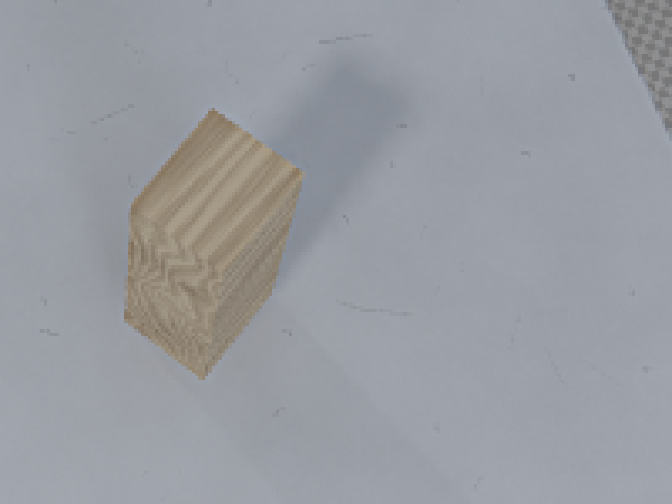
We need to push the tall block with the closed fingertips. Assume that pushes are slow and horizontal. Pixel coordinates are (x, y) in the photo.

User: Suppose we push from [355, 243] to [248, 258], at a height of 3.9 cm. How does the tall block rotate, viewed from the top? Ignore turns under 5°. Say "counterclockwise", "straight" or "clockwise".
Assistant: straight
